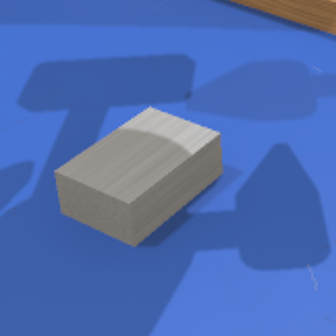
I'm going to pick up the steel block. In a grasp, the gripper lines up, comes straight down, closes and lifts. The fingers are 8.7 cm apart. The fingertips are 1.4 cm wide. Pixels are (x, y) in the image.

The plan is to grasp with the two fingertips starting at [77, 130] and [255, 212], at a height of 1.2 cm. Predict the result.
It's held firmly, and lifts cleanly.
